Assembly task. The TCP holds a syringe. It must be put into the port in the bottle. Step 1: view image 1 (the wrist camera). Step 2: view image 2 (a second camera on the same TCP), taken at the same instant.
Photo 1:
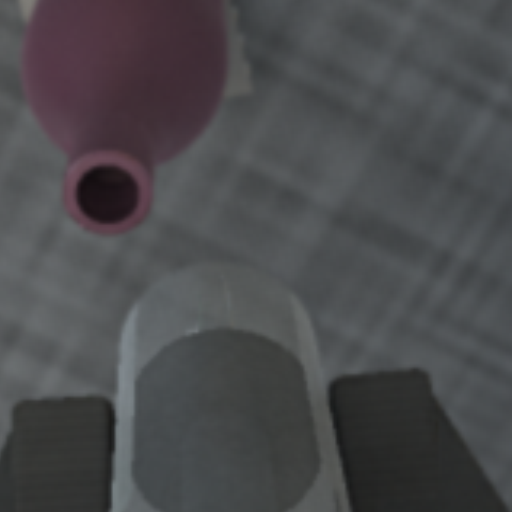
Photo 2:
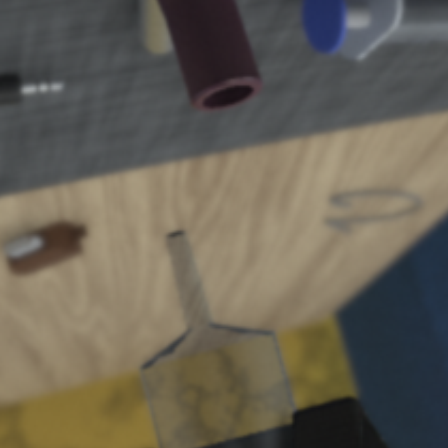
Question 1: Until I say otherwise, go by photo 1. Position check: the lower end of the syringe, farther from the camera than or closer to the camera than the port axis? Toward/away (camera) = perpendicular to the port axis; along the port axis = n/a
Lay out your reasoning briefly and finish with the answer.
Photo 1: tip at (212, 283), port at (107, 194)
Photo 2: tip at (175, 233), port at (228, 96)
Let g be the gap along the axis, d the offset away from photo 1's camera, and s the offset to the right in photo 1
s ≈ 11.3 mm
In photo 1 it looks 7.4 mm out along the axis: 0.38 g + 0.92 d - 0.08 s = 7.4
In photo 2 it looks 14.5 mm out along the axis: 0.94 g - 0.34 d + 0.03 s = 14.5
Solving: g = 15.9 mm, d = 2.4 mm
=> Farther
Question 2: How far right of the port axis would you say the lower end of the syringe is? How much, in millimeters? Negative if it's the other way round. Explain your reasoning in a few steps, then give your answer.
Tip at (212, 283), port at (107, 194)
Gap along the axis ≈ 16.0 mm
Pushed straight in, it lands at (210, 220)
Its miss has a component of 103.7 px right
Scale that way ≈ 9.18 px/mm
Offset = 103.7 / 9.18 = 11.3 mm
=> 11.3
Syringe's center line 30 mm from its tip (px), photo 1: (223, 432)
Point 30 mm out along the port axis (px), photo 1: (91, 318)
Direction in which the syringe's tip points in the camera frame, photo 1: [0.03, -0.35, 0.94]
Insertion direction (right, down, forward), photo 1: [0.05, -0.37, 0.93]
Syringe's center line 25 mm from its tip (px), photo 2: (226, 425)
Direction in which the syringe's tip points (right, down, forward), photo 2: [-0.25, -0.96, 0.15]
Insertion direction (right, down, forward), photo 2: [-0.26, -0.95, 0.18]
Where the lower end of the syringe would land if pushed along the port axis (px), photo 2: (142, 118)
